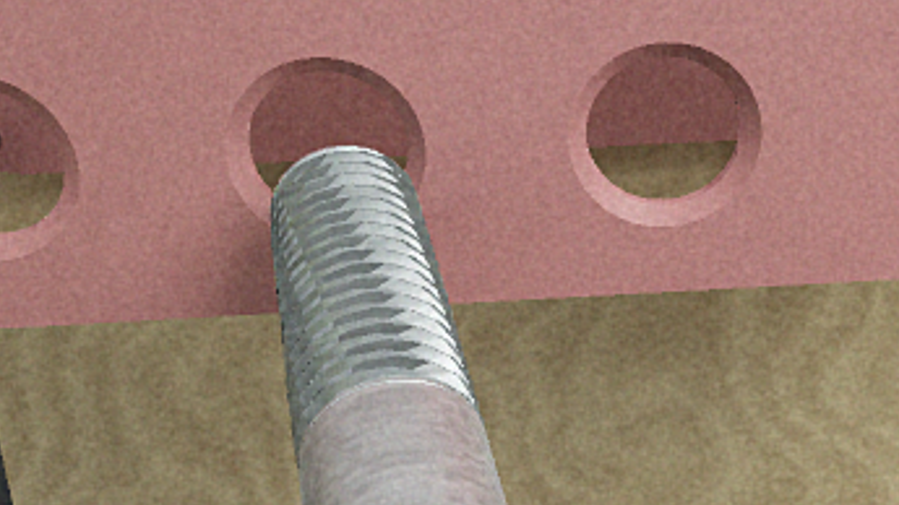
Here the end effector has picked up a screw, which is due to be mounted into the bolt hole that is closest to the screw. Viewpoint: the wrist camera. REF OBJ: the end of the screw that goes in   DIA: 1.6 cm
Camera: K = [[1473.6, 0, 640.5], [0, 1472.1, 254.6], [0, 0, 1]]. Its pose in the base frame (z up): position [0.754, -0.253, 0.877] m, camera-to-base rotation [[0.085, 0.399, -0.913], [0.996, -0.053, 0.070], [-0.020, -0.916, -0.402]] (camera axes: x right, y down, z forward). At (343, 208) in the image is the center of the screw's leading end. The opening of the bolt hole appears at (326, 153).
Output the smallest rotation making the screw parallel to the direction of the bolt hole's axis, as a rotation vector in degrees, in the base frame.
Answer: [0, -8, -10]
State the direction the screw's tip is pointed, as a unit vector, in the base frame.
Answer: [-0.98, -0.18, 0.13]
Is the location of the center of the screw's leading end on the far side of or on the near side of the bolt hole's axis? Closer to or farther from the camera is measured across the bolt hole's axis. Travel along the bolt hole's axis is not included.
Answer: far side
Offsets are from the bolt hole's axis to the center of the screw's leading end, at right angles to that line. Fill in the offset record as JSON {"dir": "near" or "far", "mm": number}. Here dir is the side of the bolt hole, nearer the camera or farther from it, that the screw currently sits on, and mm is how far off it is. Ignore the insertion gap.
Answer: {"dir": "far", "mm": 3.9}
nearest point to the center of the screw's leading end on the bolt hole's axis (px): (322, 166)
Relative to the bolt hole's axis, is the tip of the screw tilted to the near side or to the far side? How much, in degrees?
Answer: 4 deg to the near side
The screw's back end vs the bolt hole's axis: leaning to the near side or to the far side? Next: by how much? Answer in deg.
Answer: 4 deg to the far side
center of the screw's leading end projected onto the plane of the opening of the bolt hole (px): (347, 194)
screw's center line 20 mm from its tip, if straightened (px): (322, 286)
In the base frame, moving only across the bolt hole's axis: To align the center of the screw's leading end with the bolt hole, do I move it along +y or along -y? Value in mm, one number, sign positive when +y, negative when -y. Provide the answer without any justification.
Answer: -1.8
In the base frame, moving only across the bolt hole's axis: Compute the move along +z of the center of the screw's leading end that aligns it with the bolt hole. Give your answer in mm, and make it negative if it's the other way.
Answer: +4.9
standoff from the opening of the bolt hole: 4.0 mm
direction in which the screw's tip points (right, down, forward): [-0.26, -0.50, 0.83]
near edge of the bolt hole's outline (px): (347, 79)
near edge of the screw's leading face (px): (362, 149)
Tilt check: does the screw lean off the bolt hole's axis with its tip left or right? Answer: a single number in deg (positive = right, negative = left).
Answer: -12
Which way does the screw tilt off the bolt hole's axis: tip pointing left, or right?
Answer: left
